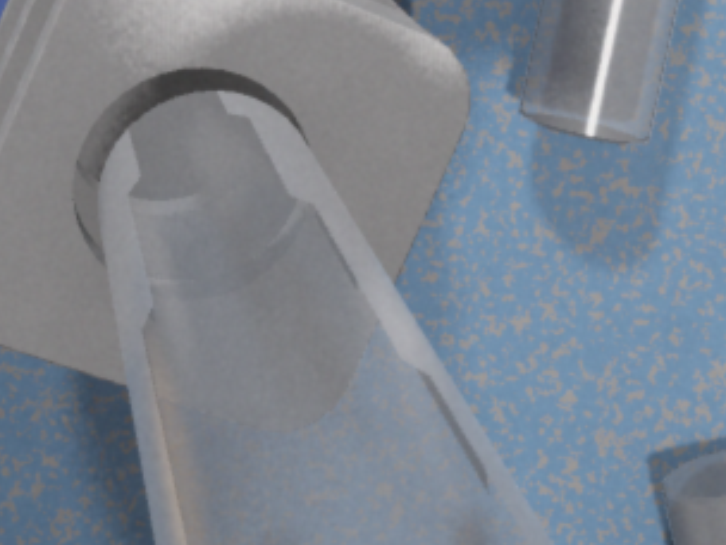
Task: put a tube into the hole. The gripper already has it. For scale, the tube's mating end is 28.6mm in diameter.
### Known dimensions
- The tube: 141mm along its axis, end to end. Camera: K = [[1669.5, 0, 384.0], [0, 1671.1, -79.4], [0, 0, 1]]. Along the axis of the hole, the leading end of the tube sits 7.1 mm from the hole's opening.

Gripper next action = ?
It's lined up and straight, so slide it straight in.
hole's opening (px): (195, 184)
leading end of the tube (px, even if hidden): (208, 195)
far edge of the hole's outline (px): (235, 289)
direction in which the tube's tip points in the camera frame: [-0.22, -0.16, 0.96]
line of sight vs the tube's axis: 20°
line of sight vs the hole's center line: 19°
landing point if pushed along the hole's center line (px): (201, 179)
